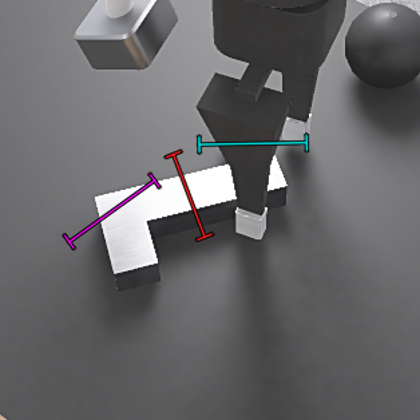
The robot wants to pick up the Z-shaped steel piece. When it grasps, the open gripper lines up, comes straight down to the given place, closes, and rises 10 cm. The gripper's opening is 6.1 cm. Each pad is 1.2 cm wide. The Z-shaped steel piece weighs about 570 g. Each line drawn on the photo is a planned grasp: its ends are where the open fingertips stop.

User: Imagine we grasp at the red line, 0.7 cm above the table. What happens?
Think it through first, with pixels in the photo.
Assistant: Open fingertips: [173, 154] and [204, 236]
Way in: clear.
The fingers overlap it by 1.2 cm from their tips.
Width at the pads: 2.3 cm
Once gripped, the pads press on it head-on.
Weight: about 570 g
Center of mass: [191, 201], 0.0 cm horizontally from the middle of where it's gripped
The pads can hold that.
Answer: It's held firmly, and lifts cleanly.
